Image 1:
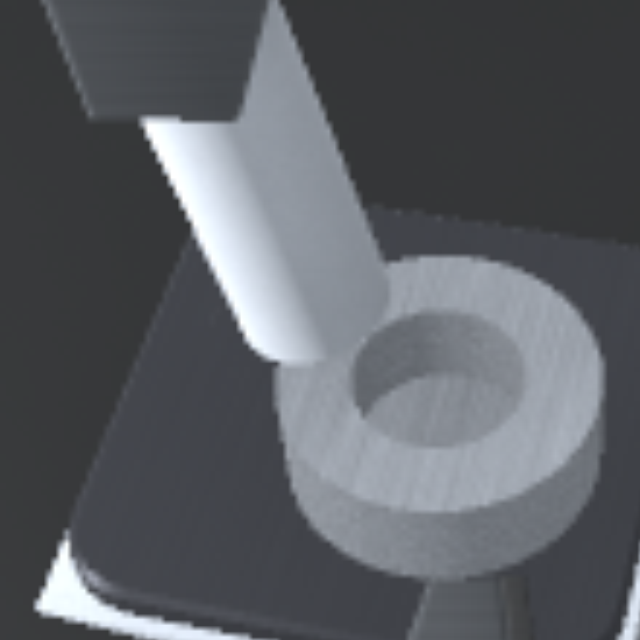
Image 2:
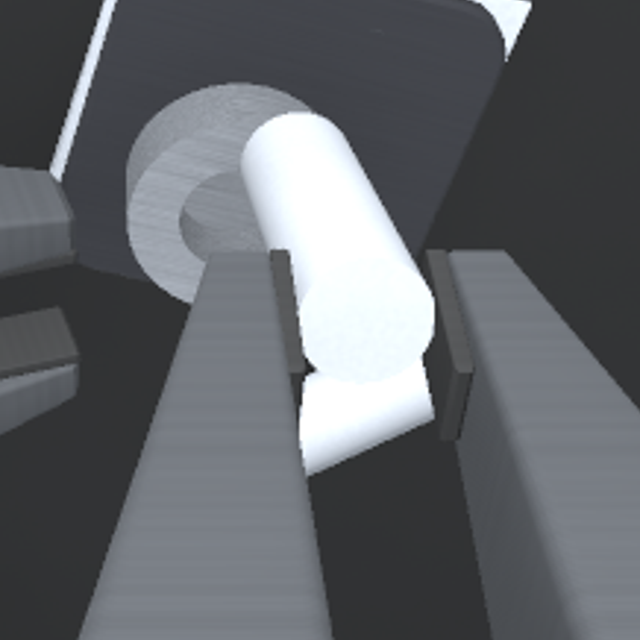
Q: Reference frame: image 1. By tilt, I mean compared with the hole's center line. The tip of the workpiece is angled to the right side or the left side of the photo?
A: It is angled to the right side.
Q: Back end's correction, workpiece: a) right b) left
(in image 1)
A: a
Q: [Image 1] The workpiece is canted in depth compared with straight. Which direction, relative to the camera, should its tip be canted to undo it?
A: Away from the camera
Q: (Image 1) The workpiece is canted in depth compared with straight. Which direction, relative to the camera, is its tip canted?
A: Toward the camera
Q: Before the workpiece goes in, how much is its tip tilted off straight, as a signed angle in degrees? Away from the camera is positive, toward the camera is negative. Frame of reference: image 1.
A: -3°
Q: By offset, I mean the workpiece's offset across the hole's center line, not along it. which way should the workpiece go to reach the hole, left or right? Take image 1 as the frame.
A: right
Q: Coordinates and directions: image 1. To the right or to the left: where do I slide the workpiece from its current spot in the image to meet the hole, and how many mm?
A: To the right, 10 mm
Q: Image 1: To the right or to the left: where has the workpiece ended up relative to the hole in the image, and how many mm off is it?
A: To the left, 10 mm
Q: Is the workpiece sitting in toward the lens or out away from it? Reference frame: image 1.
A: out
